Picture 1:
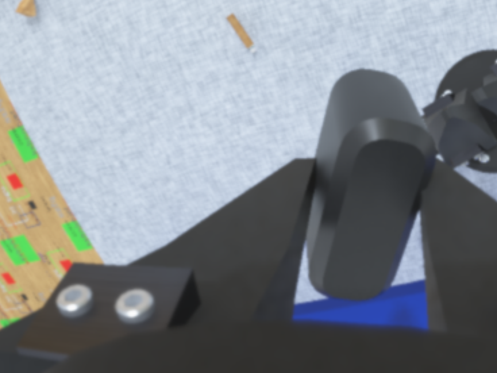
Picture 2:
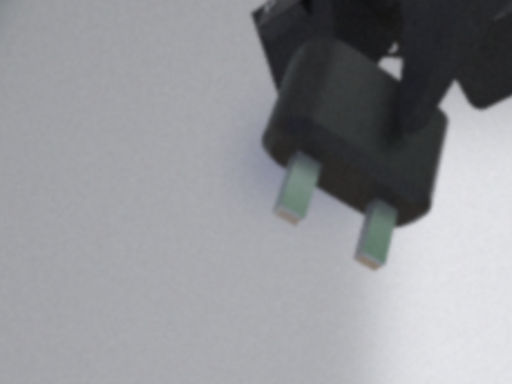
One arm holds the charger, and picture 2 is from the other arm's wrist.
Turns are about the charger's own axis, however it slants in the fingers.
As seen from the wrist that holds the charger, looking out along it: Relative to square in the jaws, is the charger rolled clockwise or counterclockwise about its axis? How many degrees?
16° clockwise

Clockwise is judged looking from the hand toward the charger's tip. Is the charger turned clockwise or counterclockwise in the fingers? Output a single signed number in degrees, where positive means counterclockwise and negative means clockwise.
-16

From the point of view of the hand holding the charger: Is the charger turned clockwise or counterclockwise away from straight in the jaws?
Clockwise

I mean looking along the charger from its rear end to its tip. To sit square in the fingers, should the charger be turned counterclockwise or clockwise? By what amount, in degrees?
16° counterclockwise
